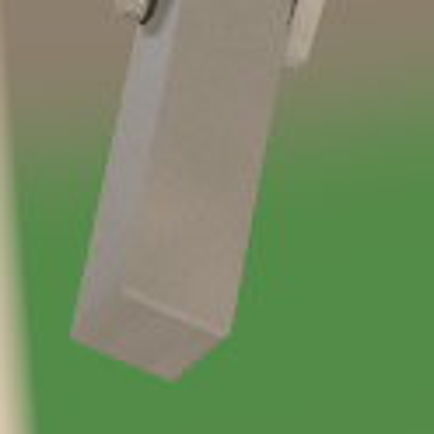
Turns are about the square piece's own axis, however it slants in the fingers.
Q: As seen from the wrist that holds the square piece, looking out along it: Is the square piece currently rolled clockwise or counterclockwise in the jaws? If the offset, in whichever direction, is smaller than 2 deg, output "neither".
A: Counterclockwise
